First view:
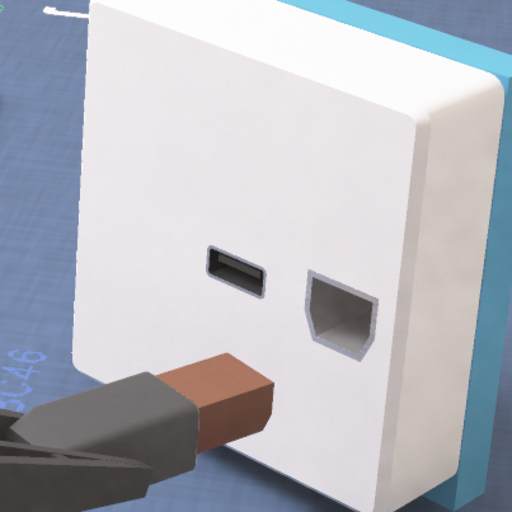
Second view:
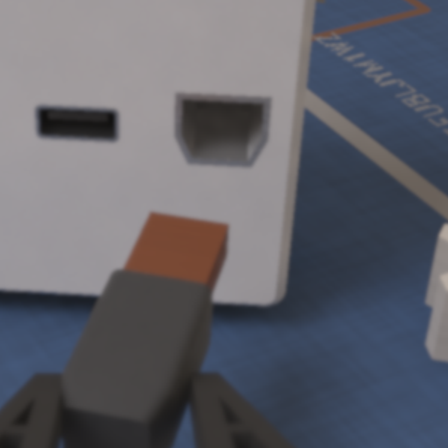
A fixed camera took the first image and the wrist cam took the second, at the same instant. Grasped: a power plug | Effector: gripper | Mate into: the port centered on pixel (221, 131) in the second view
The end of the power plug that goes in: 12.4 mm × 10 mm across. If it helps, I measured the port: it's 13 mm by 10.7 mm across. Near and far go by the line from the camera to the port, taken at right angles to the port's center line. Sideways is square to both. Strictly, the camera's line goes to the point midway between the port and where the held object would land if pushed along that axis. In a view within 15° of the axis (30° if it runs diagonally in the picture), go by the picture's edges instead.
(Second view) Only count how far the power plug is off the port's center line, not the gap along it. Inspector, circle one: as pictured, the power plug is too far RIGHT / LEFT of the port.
Left
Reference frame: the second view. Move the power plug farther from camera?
No
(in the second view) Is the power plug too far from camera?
Yes
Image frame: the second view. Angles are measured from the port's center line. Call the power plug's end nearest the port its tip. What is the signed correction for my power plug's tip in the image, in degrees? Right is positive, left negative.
-10°
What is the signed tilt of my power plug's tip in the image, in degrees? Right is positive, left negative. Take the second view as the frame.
10°
